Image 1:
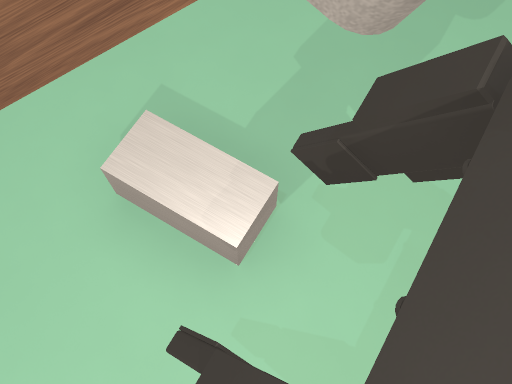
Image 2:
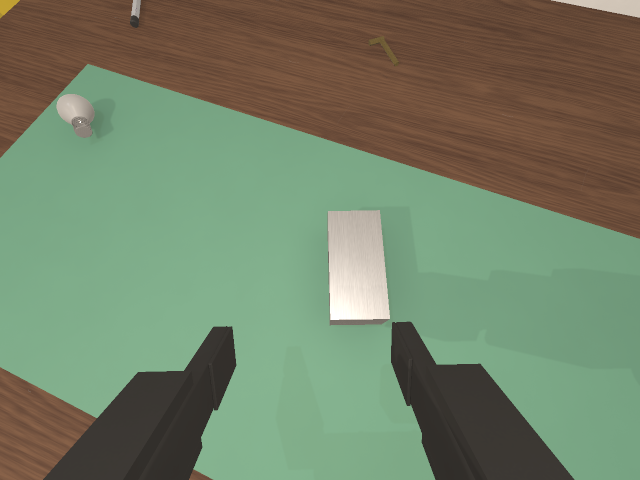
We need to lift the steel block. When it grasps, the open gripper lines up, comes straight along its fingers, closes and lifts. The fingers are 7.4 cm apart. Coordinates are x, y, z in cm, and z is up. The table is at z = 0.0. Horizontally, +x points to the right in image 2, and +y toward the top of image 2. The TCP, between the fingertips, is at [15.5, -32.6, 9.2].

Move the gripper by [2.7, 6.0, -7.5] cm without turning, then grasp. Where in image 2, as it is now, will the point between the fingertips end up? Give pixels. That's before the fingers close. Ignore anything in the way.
[352, 266]

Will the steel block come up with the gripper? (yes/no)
yes
